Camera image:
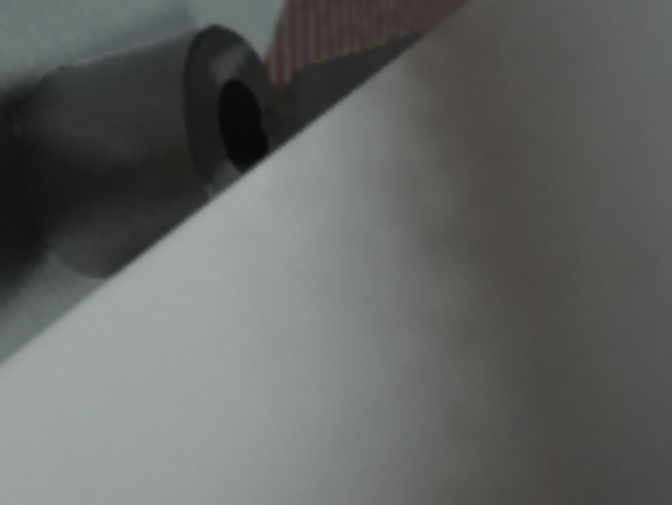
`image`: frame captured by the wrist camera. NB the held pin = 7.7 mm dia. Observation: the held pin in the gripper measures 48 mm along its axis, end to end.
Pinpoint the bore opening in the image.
(243, 128)
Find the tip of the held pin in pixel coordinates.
(265, 122)
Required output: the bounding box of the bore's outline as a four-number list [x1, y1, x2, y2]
[217, 78, 268, 179]
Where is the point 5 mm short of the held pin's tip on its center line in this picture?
(322, 107)
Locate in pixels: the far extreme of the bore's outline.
(265, 123)
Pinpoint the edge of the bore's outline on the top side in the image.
(231, 78)
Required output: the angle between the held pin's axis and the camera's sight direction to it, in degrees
66 deg
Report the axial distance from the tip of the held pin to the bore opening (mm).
2 mm
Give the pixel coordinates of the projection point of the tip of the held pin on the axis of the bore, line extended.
(265, 122)
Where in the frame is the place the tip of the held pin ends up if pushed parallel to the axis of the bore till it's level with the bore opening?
(243, 128)
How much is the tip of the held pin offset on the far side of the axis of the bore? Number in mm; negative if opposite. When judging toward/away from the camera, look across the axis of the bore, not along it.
0
